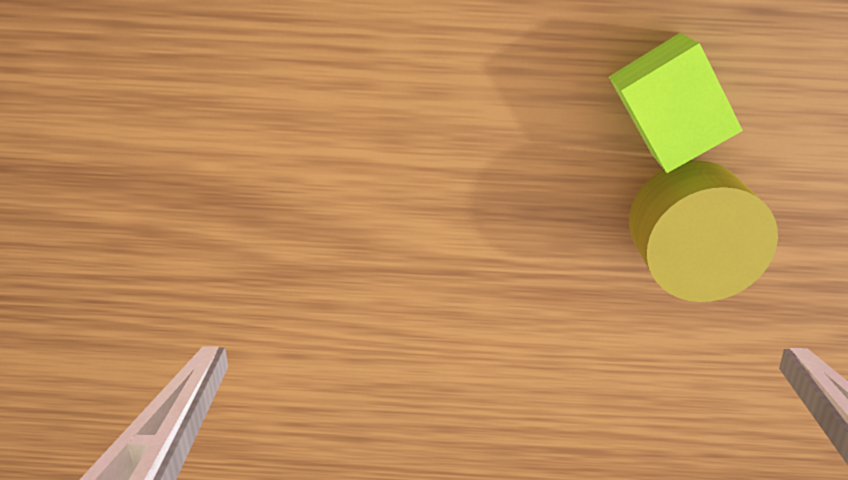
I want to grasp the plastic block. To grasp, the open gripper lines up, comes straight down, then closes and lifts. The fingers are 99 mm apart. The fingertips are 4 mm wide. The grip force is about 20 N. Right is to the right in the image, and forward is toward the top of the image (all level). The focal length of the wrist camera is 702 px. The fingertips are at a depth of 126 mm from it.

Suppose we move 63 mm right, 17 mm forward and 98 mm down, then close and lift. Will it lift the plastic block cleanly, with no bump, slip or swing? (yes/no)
yes

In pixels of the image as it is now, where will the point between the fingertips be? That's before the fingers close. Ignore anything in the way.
(697, 116)

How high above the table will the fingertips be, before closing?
6 mm

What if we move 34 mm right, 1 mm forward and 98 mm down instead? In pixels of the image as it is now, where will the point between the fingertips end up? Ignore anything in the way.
(589, 164)

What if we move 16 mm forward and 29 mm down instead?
(494, 213)
